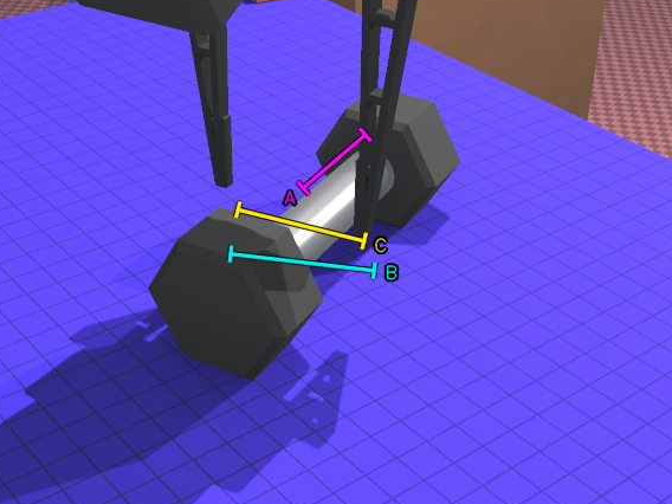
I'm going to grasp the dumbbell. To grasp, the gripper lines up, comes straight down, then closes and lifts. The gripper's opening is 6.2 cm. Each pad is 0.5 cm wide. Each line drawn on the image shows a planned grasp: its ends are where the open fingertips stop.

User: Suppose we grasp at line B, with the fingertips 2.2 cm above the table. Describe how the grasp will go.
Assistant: It swings in the fingers, since they grip too far from its center of mass.
